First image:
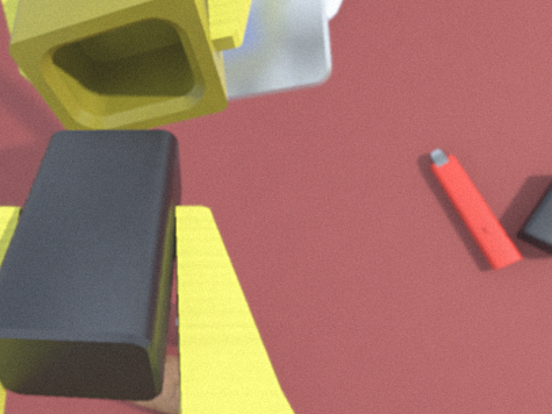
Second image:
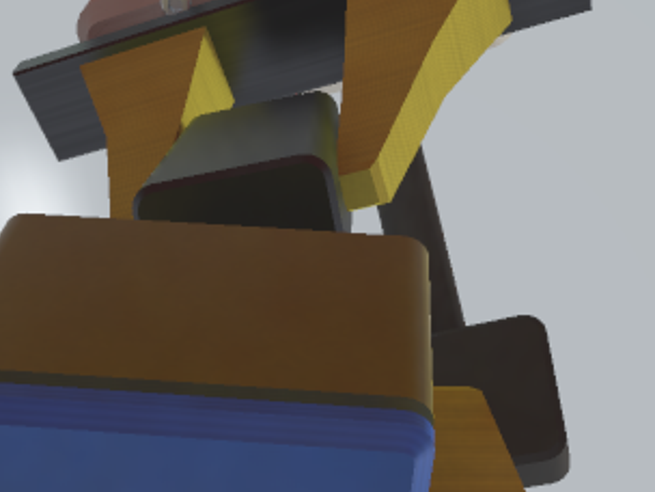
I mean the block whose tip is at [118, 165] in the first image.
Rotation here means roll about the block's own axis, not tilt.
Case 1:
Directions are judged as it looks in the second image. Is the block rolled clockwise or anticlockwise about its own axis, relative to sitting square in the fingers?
Clockwise

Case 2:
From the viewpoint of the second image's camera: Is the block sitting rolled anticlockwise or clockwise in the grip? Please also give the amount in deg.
Clockwise, 4.8°

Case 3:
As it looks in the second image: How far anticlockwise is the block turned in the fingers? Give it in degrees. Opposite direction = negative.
-4.8

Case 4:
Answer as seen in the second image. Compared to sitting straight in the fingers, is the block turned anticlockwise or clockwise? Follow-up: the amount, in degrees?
Clockwise, 4.8°
